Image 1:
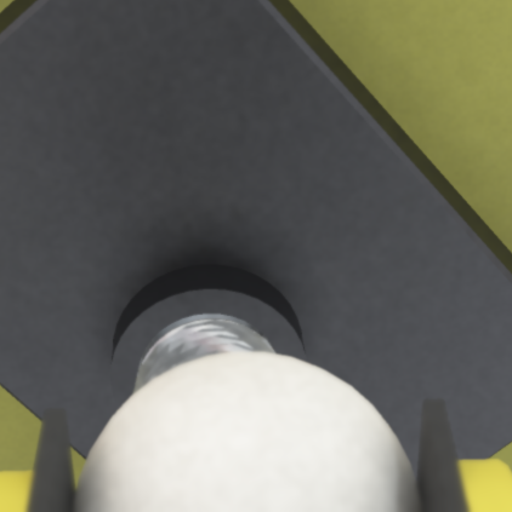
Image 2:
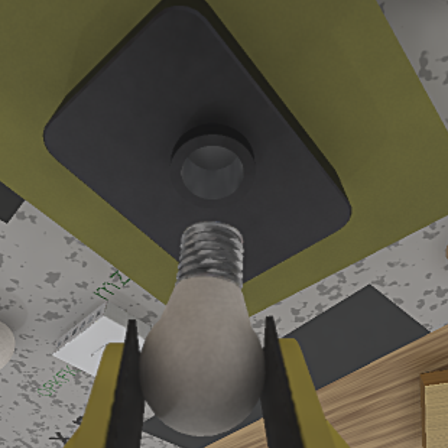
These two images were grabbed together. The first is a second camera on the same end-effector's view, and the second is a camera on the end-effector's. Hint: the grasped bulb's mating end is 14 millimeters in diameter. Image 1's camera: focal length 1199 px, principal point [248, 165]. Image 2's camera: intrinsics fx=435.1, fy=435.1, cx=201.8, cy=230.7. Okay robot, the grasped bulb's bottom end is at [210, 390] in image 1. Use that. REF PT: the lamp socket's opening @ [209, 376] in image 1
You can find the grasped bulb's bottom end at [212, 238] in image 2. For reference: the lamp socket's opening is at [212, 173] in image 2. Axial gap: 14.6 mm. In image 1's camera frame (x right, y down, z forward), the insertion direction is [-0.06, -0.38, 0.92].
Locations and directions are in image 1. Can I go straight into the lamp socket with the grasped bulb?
Not yet. Swing the grasped bulb's back end 4° to the left and 14° away from the viewer, pivoting on its leading end. Move the grasped bulb 7.7 mm away from the viewer. Then guide it straight in.
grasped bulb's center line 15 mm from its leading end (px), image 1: [226, 451]
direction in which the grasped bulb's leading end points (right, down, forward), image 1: [-0.12, -0.13, 0.98]
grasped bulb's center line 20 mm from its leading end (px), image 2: [205, 321]
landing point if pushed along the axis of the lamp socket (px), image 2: [212, 200]
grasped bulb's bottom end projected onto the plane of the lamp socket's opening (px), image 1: [206, 310]
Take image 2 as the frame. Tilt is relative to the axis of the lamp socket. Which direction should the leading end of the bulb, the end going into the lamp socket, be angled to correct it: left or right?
left
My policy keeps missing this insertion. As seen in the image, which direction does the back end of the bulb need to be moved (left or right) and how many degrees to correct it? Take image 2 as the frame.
Right, 4 degrees
